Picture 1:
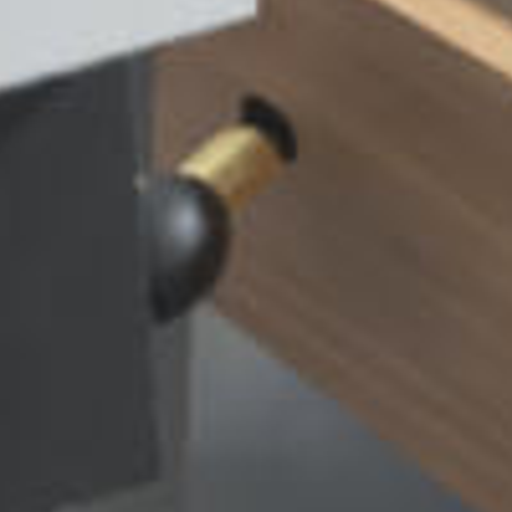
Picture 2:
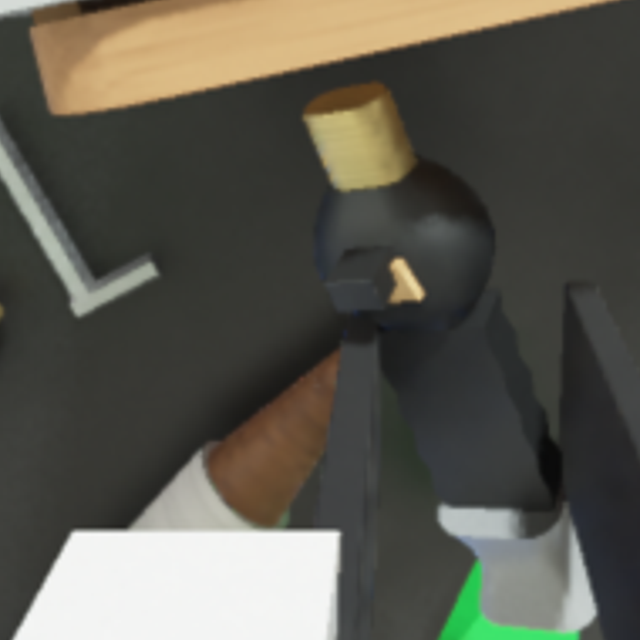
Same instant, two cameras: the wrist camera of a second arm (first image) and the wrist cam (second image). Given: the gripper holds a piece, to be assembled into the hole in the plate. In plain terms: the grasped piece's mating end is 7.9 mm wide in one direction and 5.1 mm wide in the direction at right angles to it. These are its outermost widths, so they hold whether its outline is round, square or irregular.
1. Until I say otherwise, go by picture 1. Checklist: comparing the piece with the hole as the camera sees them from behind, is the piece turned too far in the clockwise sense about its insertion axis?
No
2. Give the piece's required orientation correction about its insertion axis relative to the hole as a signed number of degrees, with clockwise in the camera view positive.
29°
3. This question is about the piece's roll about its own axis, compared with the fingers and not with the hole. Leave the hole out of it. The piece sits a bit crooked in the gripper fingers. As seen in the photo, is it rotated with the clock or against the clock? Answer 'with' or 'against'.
against
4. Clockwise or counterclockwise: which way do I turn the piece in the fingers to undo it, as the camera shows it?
clockwise
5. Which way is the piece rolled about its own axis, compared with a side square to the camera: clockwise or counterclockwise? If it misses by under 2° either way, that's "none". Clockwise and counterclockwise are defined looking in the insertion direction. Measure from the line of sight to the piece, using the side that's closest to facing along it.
clockwise
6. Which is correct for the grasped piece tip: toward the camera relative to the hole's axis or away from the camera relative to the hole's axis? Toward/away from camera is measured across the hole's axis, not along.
toward
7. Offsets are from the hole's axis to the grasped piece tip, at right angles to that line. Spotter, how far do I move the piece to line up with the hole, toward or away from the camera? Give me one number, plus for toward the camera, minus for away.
-3.7 mm
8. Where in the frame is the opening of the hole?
(268, 129)
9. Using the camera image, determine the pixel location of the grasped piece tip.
(251, 152)
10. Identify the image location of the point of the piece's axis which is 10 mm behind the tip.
(175, 219)
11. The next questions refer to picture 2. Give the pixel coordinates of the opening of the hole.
(288, 48)
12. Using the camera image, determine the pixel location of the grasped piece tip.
(344, 99)
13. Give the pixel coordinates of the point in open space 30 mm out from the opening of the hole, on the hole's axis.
(363, 381)
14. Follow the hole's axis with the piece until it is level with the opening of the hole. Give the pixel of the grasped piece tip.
(331, 40)
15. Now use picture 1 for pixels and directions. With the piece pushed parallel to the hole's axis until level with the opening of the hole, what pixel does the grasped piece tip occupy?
(295, 134)
